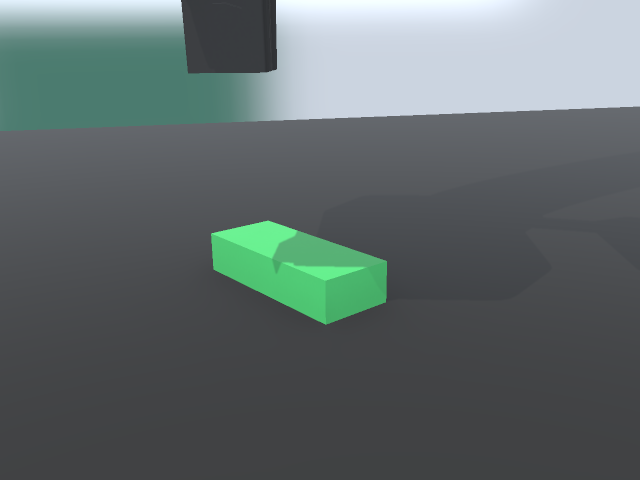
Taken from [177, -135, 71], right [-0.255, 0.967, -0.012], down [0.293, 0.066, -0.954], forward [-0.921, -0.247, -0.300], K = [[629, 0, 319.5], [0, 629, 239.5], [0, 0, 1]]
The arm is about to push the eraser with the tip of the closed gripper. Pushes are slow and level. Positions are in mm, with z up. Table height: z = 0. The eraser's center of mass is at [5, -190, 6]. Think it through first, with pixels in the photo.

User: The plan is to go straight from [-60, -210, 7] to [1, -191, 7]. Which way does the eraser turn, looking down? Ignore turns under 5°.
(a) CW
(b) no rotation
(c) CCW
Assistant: Center of mass: [293, 265]
Path: [292, 207] to [293, 258]
The line of the push goes through the center of mass.
The fingertip meets that side 52° from head-on, so it slides along it, and the force ends up right of the center of mass.
That turns it counterclockwise.
Answer: c
